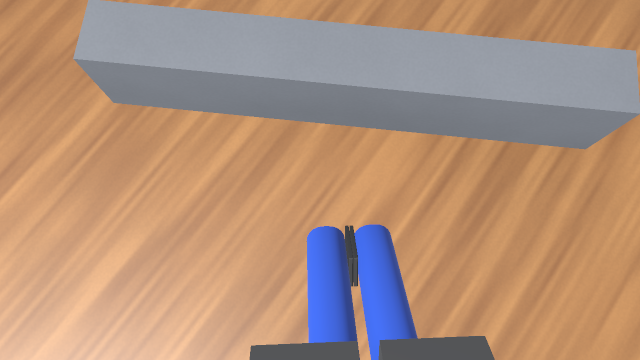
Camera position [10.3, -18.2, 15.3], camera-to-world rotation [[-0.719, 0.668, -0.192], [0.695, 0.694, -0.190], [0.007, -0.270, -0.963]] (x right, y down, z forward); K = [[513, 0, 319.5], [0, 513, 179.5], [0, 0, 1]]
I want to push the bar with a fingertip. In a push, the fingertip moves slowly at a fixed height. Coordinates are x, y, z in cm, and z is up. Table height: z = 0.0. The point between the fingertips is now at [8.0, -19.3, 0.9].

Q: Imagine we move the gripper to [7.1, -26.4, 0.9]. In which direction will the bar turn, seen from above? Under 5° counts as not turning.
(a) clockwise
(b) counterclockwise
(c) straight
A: a

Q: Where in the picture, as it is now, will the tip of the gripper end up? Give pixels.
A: [209, 55]

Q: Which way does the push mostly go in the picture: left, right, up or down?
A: up

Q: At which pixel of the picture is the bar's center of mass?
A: [352, 79]
